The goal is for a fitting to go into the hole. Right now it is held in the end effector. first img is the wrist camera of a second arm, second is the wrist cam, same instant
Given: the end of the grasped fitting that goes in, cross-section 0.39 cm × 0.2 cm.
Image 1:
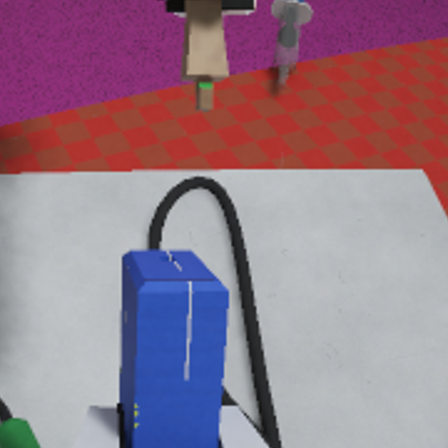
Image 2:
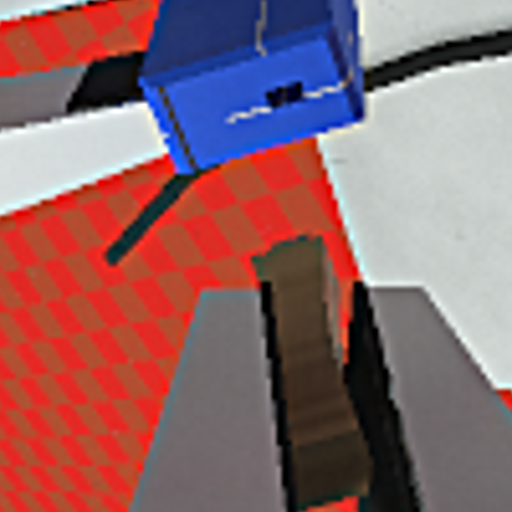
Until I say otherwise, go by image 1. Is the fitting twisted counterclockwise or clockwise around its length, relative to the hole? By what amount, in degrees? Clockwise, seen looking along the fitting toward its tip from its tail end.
Hard to tell from this view: probably between 18° clockwise and 16° counterclockwise. I'd look again from closer, or from another side.

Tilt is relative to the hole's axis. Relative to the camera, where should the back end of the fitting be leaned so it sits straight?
Toward the camera

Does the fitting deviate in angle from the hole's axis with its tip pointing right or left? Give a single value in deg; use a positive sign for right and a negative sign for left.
1

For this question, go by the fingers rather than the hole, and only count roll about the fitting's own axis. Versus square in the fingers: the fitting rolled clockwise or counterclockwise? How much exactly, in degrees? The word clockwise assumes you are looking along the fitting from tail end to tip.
Unclear from this view: somewhere between 9° counterclockwise and 43° counterclockwise. I'd look again from closer, or from another side.

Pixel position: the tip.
(203, 110)

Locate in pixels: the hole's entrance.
(167, 258)

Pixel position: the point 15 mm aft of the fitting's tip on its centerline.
(203, 14)

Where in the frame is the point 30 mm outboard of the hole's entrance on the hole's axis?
(171, 64)

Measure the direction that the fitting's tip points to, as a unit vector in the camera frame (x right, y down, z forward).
[-0.01, 1.00, 0.07]

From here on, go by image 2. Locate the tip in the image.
(292, 247)

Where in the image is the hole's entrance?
(285, 95)

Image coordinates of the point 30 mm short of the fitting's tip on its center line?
(322, 444)

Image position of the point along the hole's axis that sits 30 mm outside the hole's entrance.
(279, 241)

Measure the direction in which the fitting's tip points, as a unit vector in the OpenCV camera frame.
[-0.02, -0.30, 0.95]

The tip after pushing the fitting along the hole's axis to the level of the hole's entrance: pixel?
(295, 135)

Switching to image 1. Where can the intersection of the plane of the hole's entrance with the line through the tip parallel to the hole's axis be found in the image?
(199, 259)

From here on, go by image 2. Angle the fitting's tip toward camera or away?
toward

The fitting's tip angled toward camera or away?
away
